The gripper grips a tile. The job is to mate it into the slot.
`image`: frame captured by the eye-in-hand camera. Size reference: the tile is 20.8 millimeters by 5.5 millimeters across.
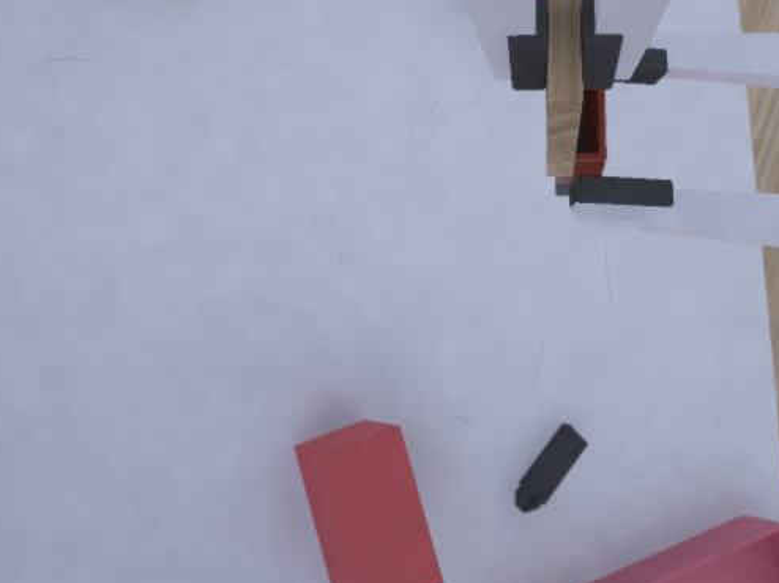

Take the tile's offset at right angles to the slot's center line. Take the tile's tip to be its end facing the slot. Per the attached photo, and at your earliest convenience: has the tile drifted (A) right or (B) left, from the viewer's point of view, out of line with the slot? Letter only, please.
B

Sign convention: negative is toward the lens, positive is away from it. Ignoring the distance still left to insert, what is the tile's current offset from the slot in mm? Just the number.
-7

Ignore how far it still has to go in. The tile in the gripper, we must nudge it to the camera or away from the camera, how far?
Away from the camera, 7 mm.
